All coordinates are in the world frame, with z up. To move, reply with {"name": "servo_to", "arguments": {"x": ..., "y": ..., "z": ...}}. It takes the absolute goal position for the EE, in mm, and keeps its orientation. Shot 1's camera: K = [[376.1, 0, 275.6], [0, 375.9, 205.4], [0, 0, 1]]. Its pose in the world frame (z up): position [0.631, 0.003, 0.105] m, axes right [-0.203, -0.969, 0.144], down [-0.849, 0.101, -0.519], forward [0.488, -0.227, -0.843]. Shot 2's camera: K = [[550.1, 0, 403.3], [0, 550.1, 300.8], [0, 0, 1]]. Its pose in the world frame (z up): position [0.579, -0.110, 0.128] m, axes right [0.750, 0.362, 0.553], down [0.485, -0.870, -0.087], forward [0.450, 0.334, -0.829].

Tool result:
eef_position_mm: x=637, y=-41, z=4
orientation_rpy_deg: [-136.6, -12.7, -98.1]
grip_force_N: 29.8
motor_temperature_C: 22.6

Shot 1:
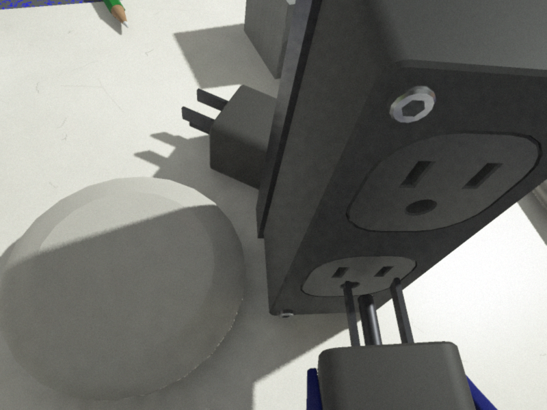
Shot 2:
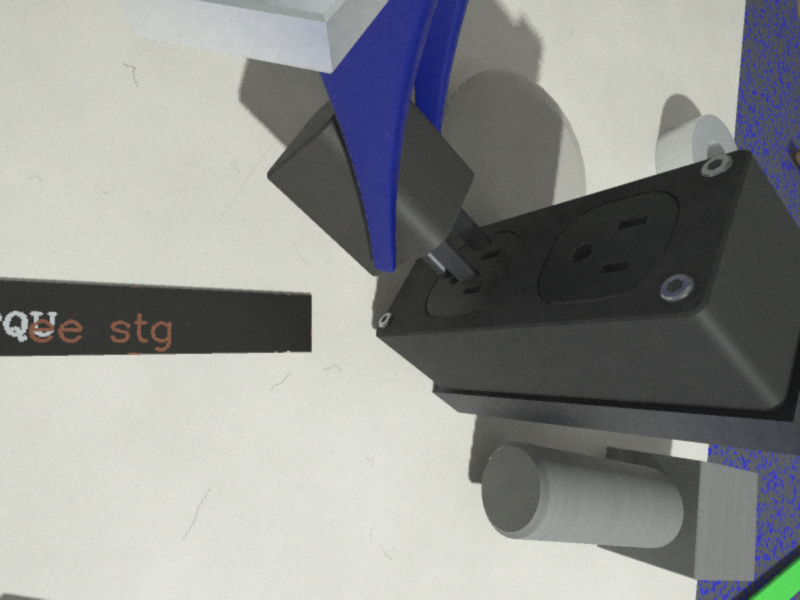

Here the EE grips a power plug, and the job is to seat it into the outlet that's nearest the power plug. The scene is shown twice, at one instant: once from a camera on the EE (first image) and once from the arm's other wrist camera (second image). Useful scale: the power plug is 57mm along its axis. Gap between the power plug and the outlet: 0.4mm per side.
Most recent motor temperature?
22.6 C
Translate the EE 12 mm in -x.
{"name": "servo_to", "arguments": {"x": 625, "y": -41, "z": 4}}
